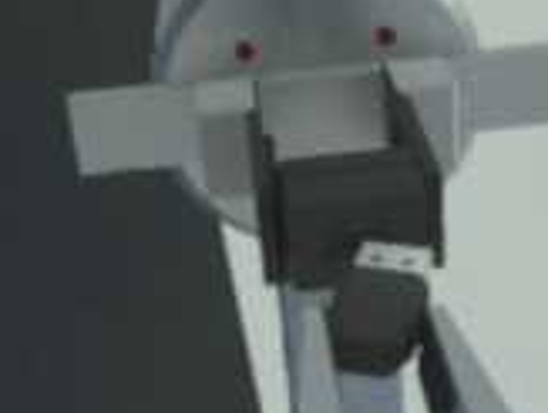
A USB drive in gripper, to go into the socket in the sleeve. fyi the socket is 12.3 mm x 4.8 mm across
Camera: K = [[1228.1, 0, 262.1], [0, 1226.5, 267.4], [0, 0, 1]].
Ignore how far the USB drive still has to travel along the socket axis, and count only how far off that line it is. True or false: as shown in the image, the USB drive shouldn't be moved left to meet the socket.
False
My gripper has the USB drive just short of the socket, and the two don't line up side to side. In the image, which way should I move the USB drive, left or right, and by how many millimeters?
Left, 6.0 mm
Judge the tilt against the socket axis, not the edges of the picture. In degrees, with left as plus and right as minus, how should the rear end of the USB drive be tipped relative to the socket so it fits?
-17°
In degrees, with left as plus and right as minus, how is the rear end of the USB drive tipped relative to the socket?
+17°
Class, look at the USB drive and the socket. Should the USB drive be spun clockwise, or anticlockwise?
anticlockwise
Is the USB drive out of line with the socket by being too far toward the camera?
Yes
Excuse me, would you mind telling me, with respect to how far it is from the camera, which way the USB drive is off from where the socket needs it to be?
Too near the camera
